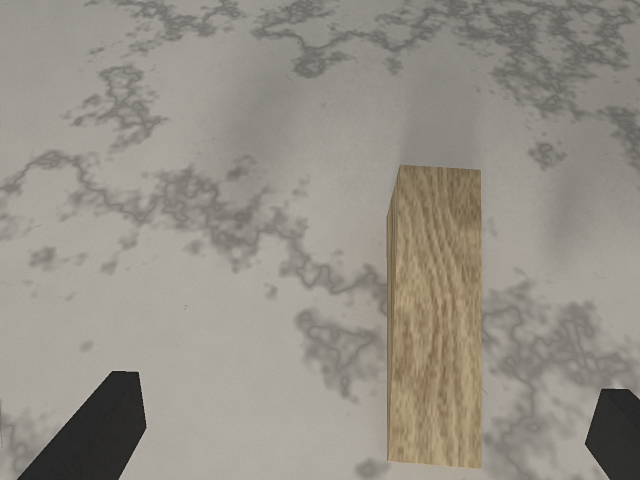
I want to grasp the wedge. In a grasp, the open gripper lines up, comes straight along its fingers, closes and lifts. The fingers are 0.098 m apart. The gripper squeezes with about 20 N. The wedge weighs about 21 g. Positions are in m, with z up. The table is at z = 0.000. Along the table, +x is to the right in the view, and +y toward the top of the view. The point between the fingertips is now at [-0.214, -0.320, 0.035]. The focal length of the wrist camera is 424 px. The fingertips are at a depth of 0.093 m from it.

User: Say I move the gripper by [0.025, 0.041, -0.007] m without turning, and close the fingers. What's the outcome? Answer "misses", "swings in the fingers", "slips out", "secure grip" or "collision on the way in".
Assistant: misses

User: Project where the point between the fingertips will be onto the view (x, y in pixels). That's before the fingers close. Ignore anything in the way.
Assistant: [444, 257]
